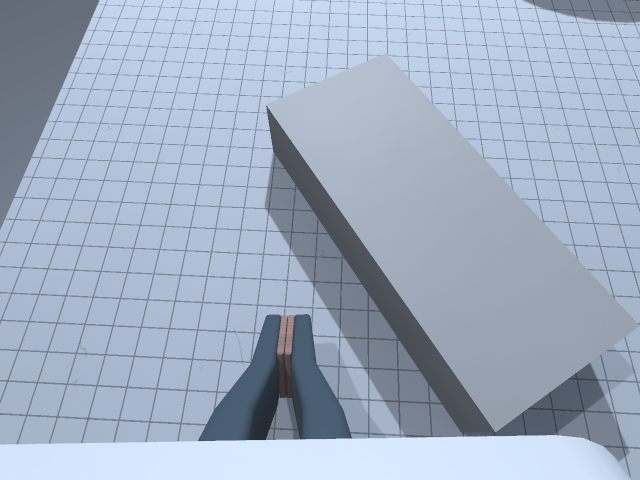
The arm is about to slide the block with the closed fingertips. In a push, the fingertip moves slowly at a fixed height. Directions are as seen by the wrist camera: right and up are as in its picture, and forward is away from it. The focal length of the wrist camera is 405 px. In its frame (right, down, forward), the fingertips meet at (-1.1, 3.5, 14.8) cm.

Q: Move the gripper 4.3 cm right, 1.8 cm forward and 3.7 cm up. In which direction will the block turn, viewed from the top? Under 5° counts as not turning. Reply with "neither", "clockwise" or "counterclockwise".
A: neither

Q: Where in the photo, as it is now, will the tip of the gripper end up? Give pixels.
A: (397, 234)

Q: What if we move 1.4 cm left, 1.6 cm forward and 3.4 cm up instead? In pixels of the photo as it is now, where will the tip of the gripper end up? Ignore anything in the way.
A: (258, 243)

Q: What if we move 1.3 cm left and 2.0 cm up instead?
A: (254, 281)

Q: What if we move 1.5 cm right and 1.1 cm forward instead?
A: (330, 329)
